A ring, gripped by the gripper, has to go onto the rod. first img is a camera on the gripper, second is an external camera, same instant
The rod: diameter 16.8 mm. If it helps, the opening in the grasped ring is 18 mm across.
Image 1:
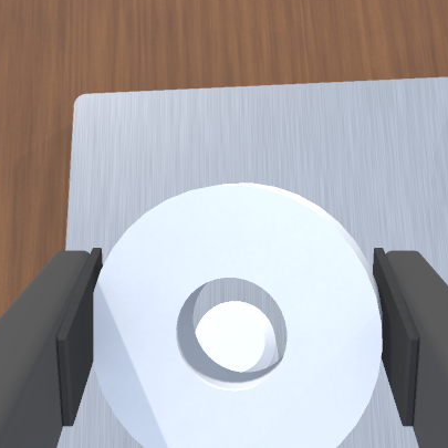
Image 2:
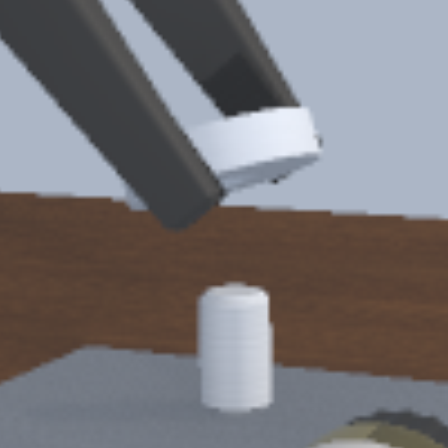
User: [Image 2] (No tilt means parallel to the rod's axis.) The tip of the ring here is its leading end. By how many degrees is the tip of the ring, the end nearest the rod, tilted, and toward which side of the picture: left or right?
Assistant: 15° to the right

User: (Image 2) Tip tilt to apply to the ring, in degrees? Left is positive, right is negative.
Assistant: +15°

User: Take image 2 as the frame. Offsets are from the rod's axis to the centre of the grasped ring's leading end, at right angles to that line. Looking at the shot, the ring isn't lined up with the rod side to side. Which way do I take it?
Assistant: Right

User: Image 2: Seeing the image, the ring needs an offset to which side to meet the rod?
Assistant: The right

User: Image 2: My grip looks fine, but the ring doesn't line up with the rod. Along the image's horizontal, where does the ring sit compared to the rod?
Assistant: To the left of it.

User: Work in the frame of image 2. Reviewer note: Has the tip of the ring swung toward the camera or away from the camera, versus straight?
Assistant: The tip has swung 15° toward the camera.

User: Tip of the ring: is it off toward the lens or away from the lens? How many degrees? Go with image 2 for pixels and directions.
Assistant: Toward the lens, 15°

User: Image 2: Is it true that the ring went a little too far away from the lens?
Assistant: No
